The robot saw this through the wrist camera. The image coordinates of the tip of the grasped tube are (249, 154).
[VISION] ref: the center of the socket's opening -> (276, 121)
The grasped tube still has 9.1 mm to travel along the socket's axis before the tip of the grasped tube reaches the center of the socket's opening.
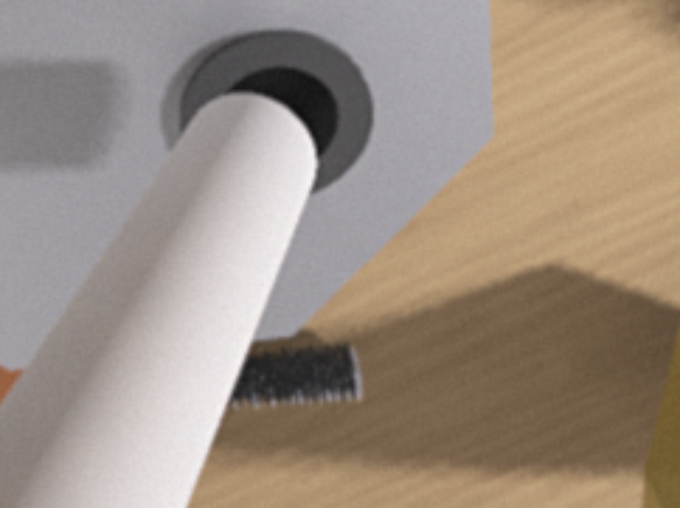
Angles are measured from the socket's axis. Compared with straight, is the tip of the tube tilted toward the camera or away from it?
The tip is tilted 11° away from the camera.

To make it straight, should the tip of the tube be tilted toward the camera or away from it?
The tip should be tilted 11° toward the camera.

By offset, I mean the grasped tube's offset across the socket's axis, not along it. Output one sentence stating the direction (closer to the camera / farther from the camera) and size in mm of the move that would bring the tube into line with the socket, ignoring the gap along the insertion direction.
Move it 2.5 mm farther from the camera.

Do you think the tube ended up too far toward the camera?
Yes

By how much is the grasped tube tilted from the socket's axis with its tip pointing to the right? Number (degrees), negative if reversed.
19

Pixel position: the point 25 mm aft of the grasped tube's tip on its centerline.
(184, 278)

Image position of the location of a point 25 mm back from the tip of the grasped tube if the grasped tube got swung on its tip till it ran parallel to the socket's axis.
(285, 313)

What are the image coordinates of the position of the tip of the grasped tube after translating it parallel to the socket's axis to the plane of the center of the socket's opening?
(239, 111)
